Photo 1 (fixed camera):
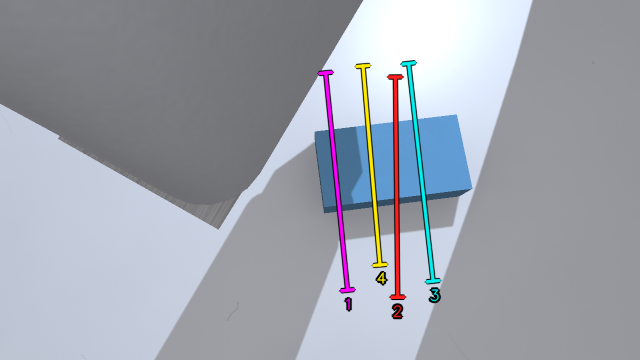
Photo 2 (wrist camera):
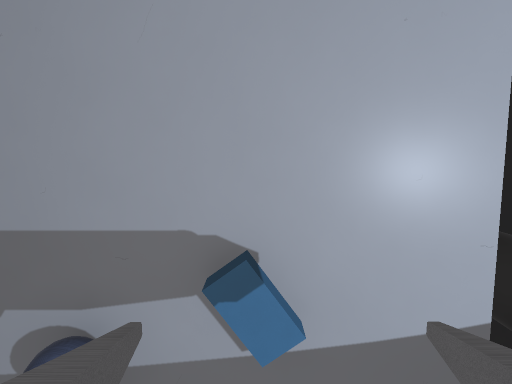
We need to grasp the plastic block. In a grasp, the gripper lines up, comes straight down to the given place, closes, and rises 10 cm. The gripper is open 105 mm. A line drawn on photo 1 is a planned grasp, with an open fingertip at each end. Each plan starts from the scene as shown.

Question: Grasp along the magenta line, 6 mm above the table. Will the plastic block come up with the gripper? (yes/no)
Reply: yes

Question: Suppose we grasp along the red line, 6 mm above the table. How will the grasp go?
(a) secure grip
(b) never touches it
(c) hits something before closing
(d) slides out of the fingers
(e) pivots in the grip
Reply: a
